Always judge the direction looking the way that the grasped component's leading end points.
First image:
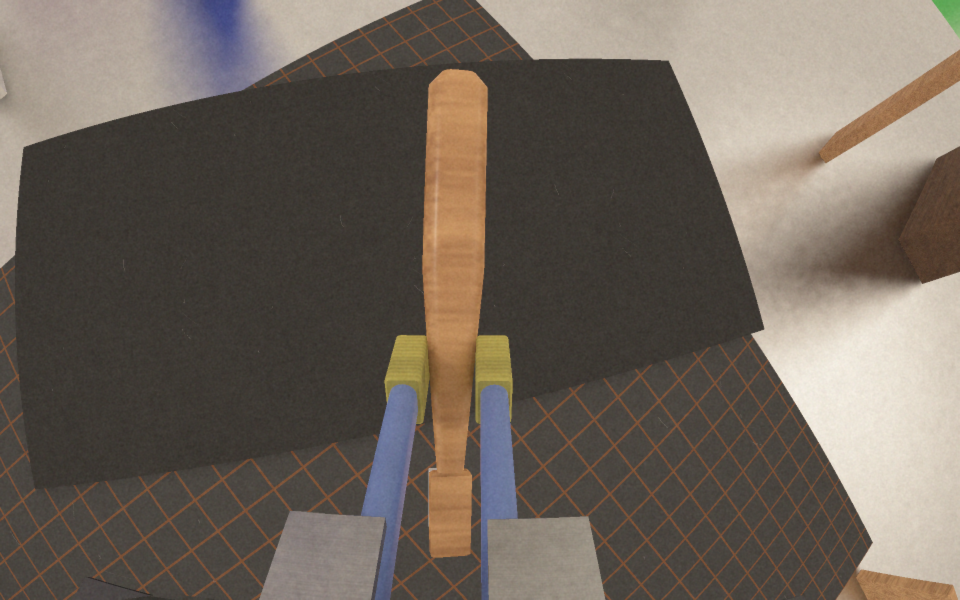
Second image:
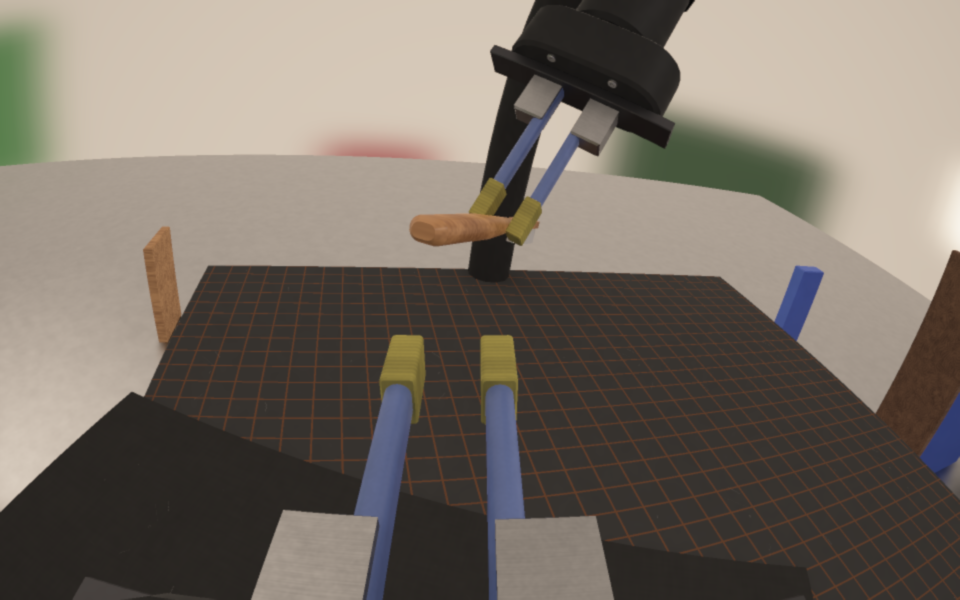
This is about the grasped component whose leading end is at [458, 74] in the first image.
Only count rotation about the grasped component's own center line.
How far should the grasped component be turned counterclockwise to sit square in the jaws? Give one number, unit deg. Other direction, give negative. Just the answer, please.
12

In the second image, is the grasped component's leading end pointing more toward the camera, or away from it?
Toward
